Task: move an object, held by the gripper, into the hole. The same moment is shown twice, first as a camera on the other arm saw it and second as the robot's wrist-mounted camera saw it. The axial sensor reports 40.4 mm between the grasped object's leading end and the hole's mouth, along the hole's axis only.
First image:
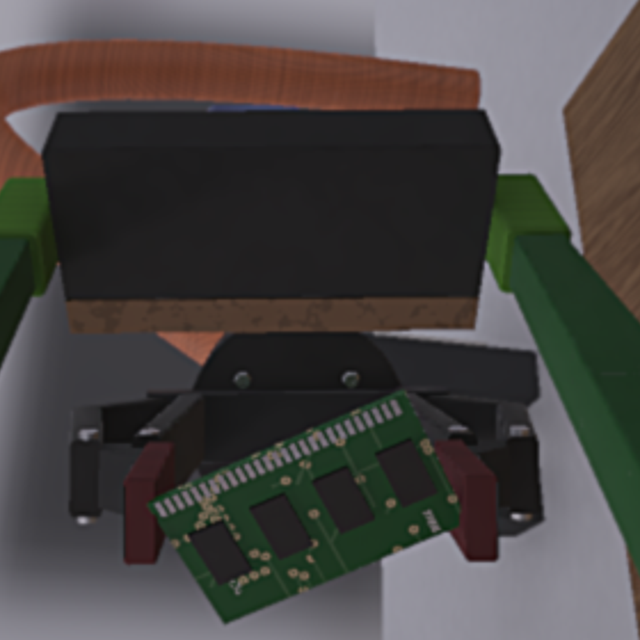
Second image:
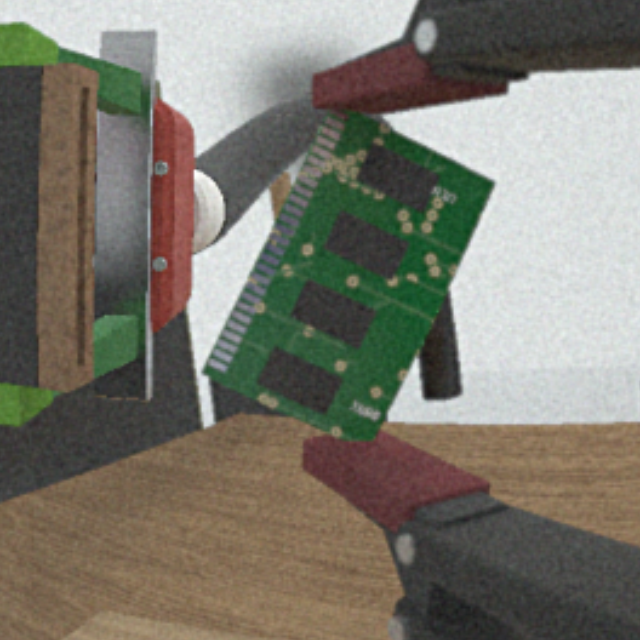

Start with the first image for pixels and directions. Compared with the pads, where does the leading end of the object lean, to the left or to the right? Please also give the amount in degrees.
25° left

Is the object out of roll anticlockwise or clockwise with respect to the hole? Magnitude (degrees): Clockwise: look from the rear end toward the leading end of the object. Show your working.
Across its leading end, its midline runs from (151, 501) to (400, 392)
Matched to the hole, that would run from (152, 491) to (402, 401)
So it's rolled about 6° clockwise
Final answer: 6° clockwise

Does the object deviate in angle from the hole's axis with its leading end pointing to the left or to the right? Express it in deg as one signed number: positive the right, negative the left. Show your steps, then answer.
Leading end at (274, 447)
30 mm back along its center line: (334, 554)
If it were straight, that would be at (274, 541)
The difference has a component of 58.7 px to the right
At about 4.67 px/mm, that's 58.7 / 4.67 = 12.6 mm
Its rear end leans asin(12.6 / 30) = 25° that way, so its leading end points to the left
Final answer: -25

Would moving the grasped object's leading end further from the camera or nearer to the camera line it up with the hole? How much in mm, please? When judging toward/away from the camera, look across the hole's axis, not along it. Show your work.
The first image: leading end at (274, 447), hole at (272, 308)
The second image: leading end at (267, 236), hole at (81, 228)
Let g be the gap along the axis, d the offset away from the first image's camera, and s the offset to the right in the first image
s ≈ 0.1 mm
In the first image it looks 27.6 mm out along the axis: 0.76 g - 0.65 d = 27.6
In the second image it looks 34.2 mm out along the axis: 0.9 g - 0.44 d + 0.02 s = 34.2
Solving: g = 40.2 mm, d = 4.6 mm
Final answer: 4.6 mm nearer

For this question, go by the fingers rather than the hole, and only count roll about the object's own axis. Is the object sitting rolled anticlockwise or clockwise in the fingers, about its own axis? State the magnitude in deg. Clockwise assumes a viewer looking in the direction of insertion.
4° clockwise

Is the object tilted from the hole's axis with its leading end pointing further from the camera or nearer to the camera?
further

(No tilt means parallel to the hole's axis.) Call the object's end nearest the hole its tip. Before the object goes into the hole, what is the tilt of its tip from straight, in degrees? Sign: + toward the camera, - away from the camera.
-12°

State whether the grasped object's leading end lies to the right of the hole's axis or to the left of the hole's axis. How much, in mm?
0.1 mm right
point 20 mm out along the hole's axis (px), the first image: (273, 391)
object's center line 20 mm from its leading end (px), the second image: (363, 283)
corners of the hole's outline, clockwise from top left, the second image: (81, 85), (89, 88), (85, 365), (77, 369)
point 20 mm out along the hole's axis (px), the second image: (171, 231)
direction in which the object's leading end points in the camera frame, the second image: [-0.90, -0.44, 0.05]
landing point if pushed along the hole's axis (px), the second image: (71, 229)
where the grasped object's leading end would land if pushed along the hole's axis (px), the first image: (273, 290)

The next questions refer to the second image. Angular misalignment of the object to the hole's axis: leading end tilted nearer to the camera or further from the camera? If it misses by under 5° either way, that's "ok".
nearer

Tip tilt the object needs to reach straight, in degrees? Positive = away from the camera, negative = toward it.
+13°
